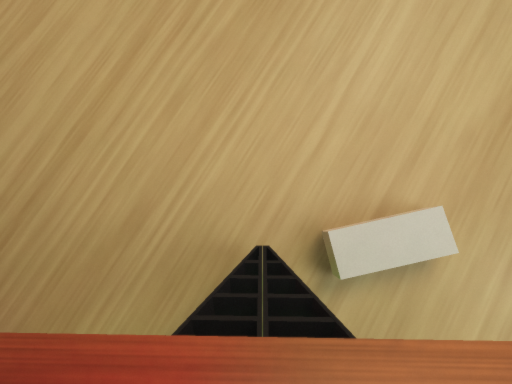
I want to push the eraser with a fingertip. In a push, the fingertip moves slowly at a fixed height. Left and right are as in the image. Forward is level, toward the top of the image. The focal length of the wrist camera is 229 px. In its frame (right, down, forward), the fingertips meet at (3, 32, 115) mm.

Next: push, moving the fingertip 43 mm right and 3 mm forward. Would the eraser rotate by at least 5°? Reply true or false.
false
